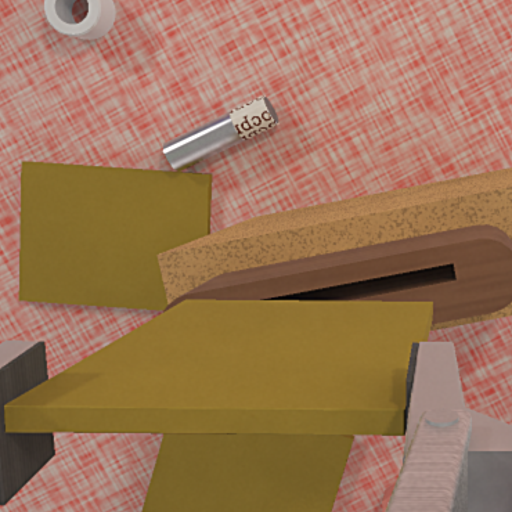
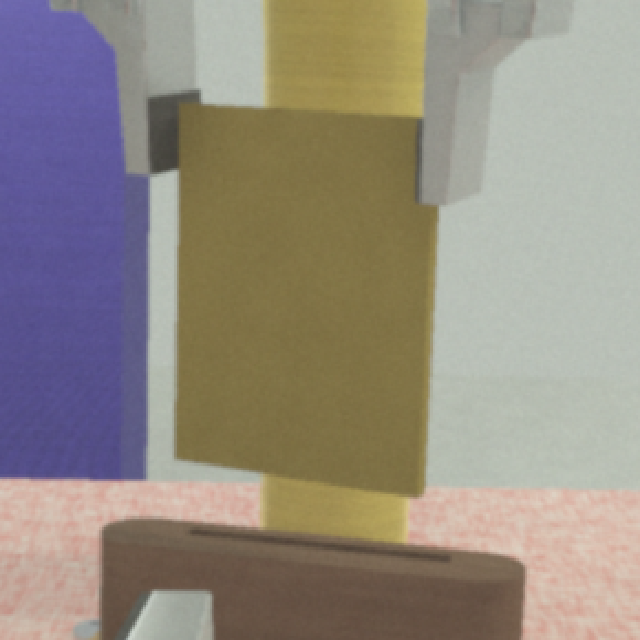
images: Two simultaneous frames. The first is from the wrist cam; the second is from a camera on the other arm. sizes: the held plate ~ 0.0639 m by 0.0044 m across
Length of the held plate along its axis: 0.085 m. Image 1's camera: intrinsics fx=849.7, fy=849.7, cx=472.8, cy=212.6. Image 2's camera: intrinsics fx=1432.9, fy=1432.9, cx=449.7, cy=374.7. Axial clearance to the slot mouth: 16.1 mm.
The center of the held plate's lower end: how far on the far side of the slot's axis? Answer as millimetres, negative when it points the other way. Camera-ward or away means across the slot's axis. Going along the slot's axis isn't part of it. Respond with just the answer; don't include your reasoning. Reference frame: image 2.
+1.6
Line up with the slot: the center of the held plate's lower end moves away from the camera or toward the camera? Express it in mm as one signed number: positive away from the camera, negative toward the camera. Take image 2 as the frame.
-1.6
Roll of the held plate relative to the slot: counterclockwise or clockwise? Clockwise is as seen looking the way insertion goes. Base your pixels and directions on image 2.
clockwise
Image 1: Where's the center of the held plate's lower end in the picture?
(309, 308)
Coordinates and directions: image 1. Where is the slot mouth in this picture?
(341, 293)
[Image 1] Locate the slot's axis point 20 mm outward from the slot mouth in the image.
(328, 308)
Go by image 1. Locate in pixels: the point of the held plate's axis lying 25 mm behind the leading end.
(287, 331)
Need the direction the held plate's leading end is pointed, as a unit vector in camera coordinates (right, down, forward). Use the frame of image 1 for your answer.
[0.00, -0.10, 1.00]
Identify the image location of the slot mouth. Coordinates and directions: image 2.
(317, 544)
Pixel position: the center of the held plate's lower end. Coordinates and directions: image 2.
(296, 476)
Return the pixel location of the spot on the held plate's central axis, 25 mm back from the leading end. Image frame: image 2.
(299, 372)
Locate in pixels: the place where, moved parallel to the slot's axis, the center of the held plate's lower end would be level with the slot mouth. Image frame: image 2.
(294, 542)
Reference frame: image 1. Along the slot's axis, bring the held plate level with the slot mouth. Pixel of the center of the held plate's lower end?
(320, 296)
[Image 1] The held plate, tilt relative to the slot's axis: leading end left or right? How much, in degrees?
0 degrees
